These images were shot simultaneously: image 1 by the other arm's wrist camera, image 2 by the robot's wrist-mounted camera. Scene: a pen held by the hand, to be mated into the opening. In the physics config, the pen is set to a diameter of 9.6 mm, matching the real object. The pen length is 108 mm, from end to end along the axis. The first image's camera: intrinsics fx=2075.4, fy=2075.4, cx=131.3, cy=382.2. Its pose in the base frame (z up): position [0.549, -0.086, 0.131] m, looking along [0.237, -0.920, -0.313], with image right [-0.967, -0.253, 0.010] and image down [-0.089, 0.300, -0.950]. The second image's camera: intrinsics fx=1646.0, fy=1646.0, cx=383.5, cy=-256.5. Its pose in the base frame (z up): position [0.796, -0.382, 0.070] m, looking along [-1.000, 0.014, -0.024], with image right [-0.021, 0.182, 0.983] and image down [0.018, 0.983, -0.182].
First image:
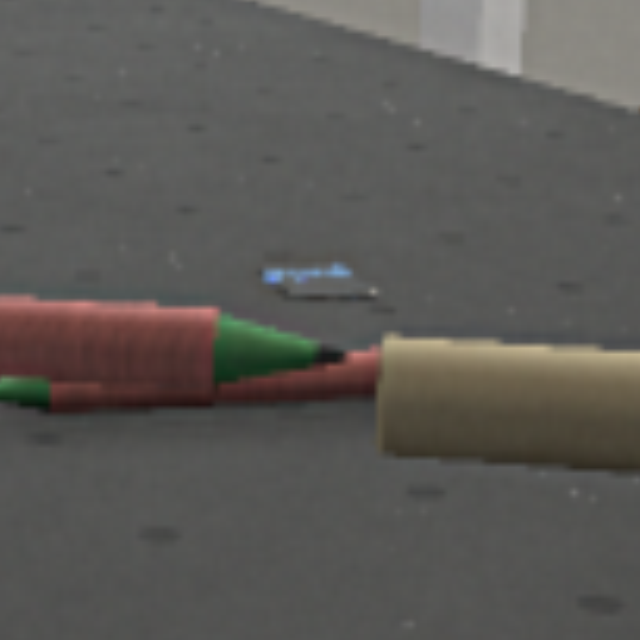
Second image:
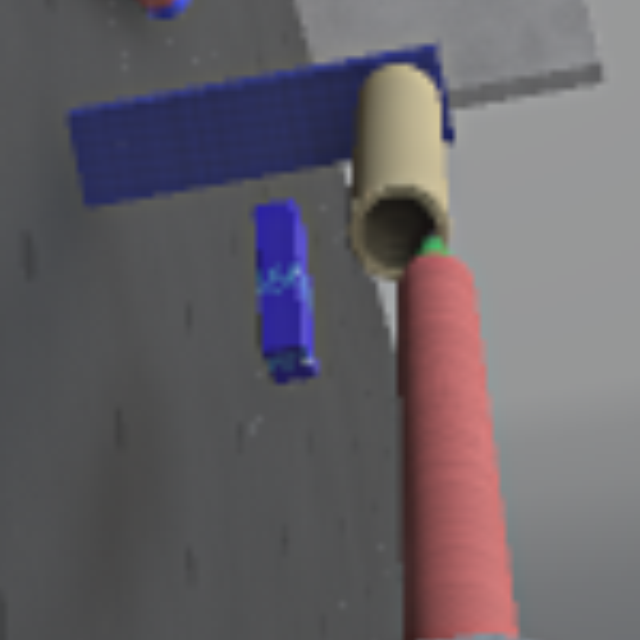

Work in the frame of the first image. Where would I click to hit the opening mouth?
(379, 395)
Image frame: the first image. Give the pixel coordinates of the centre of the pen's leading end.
(348, 357)
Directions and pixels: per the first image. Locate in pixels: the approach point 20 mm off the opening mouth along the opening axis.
(209, 384)
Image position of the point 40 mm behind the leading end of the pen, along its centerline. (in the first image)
(10, 338)
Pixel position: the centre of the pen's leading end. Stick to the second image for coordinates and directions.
(432, 236)
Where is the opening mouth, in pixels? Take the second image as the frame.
(398, 232)
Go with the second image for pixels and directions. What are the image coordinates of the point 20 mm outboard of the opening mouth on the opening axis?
(398, 295)
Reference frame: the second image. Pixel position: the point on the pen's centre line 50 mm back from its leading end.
(447, 448)
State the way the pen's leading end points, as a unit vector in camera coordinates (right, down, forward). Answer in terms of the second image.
[0.00, -0.13, 0.99]
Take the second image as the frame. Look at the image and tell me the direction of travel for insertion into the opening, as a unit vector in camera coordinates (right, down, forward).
[0.01, -0.09, 1.00]
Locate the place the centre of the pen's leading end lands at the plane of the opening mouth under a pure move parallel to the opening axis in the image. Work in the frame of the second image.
(431, 225)
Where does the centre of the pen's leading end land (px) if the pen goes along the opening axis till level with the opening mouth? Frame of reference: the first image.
(381, 359)
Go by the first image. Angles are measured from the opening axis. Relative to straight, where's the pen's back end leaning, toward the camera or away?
It's leaning toward the camera.
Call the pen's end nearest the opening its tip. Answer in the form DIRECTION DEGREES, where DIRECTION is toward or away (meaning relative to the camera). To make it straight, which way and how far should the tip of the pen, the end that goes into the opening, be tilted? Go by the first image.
toward 2.2
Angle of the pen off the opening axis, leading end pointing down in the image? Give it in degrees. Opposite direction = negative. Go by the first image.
-0.6
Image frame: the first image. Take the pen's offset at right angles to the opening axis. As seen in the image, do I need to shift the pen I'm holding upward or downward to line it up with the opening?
downward
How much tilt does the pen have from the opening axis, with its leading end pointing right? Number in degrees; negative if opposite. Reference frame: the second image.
-0.5
